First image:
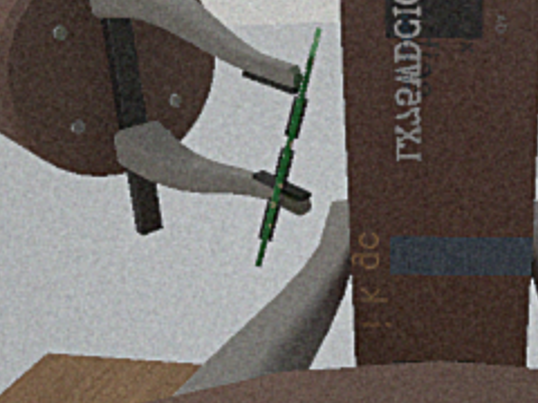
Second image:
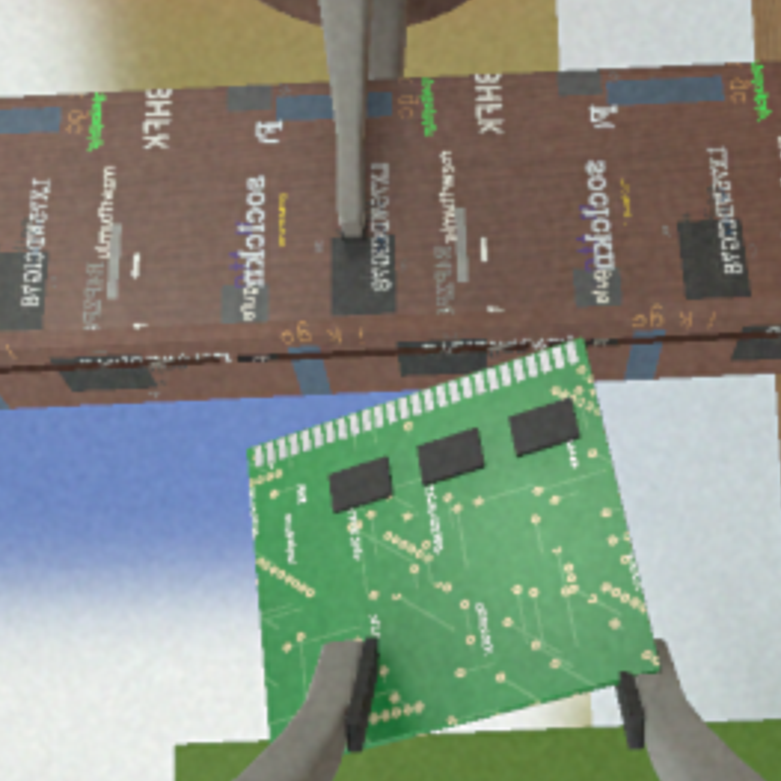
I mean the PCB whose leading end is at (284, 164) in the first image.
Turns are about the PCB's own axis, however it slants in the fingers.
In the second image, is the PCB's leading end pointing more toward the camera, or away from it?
Away
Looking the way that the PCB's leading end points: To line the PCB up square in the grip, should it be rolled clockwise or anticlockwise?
Clockwise
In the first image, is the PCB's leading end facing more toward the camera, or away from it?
Toward
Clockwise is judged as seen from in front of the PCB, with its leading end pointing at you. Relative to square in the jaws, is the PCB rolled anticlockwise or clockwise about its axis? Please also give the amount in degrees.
Clockwise, 17°
